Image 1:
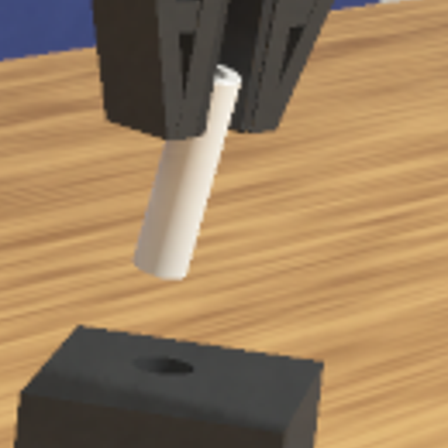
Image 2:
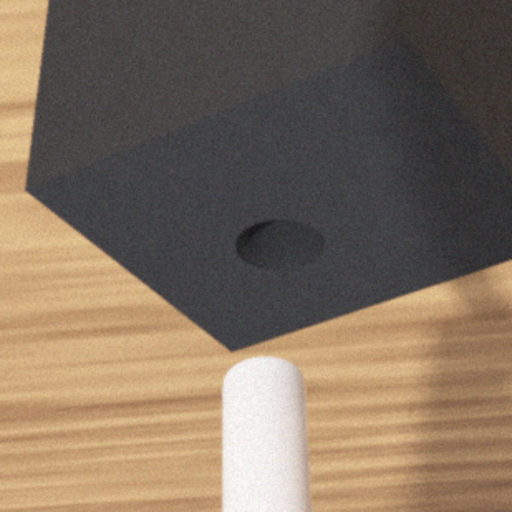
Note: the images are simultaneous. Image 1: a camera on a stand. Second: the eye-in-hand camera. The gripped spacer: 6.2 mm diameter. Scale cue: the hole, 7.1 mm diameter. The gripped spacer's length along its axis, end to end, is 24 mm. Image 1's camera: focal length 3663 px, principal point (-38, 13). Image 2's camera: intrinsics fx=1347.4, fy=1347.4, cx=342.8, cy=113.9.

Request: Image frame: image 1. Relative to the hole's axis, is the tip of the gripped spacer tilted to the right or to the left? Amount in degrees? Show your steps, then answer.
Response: Tip at (159, 266)
10 mm back along its center line: (182, 185)
If it were straight, that would be at (168, 179)
The difference has a component of 14.1 px to the right
At about 9.13 px/mm, that's 14.1 / 9.13 = 1.5 mm
Its tail end leans asin(1.5 / 10) = 9° that way, so its tip points to the left
Answer: Left, 9 degrees
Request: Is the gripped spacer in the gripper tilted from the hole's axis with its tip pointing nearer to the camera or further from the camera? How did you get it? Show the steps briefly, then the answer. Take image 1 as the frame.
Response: Tip at (159, 266)
10 mm back along its center line: (182, 185)
If it were straight, that would be at (168, 179)
The difference has a component of 2.7 px nearer to the camera
At about 1.93 px/mm, that's 2.7 / 1.93 = 1.4 mm
Its tail end leans asin(1.4 / 10) = 8° that way, so its tip points further from the camera
Answer: Further
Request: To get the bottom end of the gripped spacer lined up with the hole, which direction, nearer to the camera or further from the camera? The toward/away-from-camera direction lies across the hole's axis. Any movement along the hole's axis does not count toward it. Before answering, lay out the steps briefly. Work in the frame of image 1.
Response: Image 1: tip at (159, 266), hole at (162, 365)
Image 2: tip at (264, 384), hole at (280, 245)
Let g be the gap along the axis, d the offset away from image 1's camera, and s the offset to the right in image 1
s ≈ -1.5 mm
In image 1 it looks 10.9 mm out along the axis: 0.96 g + 0.26 d = 10.9
In image 2 it looks -1.5 mm across the axis (right is positive): -0.78 d - 0.62 s = -1.5
Solving: g = 10.5 mm, d = 3.1 mm
Answer: Nearer
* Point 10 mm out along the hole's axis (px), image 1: (171, 278)
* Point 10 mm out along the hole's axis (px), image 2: (283, 358)
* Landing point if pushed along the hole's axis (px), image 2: (262, 268)
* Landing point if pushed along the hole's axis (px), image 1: (149, 357)
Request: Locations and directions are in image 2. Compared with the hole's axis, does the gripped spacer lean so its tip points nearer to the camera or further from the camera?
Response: Further
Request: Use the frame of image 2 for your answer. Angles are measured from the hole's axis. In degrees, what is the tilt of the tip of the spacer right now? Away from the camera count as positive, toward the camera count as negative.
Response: +12°
